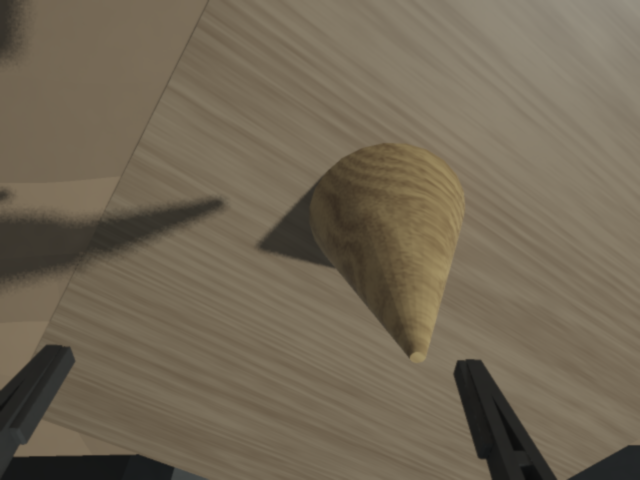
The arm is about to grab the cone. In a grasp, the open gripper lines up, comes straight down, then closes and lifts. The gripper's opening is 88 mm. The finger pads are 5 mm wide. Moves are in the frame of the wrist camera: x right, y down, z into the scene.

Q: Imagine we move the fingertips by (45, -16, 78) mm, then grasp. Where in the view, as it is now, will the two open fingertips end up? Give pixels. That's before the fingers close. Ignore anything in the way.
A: (291, 265) and (510, 273)

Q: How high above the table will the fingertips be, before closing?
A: 45 mm

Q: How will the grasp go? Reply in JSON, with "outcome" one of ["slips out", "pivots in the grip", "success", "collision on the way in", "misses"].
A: {"outcome": "success"}

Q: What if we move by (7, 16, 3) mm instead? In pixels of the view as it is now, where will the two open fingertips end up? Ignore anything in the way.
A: (107, 416) and (479, 428)

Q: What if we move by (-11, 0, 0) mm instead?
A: (26, 352) and (407, 366)

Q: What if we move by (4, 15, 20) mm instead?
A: (128, 389) and (448, 400)

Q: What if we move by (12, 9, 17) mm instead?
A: (155, 369) and (481, 381)

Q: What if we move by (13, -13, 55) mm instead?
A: (195, 277) and (446, 286)

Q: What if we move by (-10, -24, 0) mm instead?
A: (31, 250) and (412, 264)
